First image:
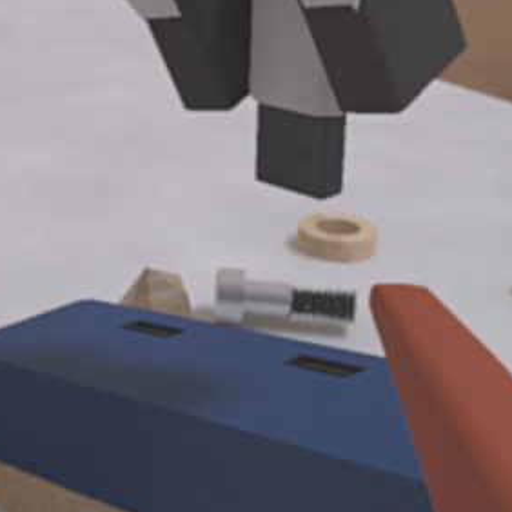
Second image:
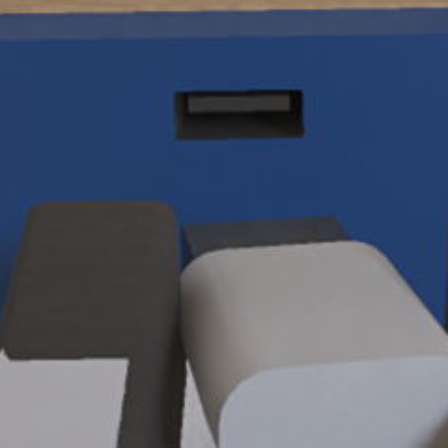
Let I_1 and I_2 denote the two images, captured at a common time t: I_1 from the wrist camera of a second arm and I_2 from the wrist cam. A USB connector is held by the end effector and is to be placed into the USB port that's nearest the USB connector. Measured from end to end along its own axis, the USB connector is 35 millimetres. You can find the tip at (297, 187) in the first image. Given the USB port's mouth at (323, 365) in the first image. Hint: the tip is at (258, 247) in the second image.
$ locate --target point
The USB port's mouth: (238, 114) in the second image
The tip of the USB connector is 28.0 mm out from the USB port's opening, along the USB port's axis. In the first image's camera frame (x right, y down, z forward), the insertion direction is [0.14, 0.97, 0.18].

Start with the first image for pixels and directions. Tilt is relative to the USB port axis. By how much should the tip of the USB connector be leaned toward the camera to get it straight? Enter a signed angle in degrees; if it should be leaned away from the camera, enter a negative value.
7.3°

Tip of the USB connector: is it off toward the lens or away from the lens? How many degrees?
Away from the lens, 7.3°

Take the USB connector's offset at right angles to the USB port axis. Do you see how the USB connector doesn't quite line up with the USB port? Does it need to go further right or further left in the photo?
It needs to go further right.

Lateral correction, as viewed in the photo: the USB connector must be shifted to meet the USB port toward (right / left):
Right

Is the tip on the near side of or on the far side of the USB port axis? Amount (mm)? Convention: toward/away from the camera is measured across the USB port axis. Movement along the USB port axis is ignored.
Near side, 5 mm

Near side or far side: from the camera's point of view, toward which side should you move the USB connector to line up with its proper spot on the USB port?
Far side

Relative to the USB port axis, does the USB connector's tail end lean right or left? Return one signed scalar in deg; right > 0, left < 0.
+7.6

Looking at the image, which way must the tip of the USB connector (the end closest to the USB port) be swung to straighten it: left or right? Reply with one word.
right
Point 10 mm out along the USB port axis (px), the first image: (316, 300)
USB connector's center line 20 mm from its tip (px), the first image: (304, 45)
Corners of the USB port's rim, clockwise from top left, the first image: (280, 363), (300, 354), (368, 368), (347, 378)
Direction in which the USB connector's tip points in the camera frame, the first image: [0.03, 0.94, 0.33]
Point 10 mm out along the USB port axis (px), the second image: (233, 137)
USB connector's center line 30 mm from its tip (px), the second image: (336, 392)
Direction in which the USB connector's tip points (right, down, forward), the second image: [-0.24, -0.21, 0.95]
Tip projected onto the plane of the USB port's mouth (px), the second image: (268, 164)
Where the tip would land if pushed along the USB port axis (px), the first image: (316, 379)

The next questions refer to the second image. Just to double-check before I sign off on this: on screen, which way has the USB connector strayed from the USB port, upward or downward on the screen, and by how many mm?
Downward, 5 mm

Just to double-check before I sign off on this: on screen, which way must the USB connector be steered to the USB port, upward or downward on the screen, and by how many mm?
Upward, 5 mm
